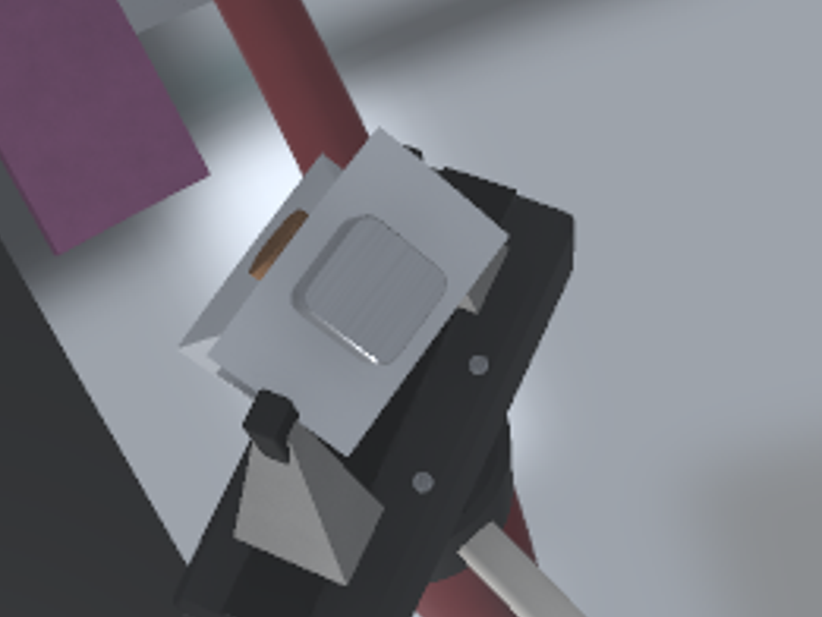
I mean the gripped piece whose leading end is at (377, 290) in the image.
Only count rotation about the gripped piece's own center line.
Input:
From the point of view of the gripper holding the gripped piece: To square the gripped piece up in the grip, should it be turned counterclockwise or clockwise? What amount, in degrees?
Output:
clockwise, 6 degrees

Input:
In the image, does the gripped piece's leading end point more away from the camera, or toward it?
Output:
toward
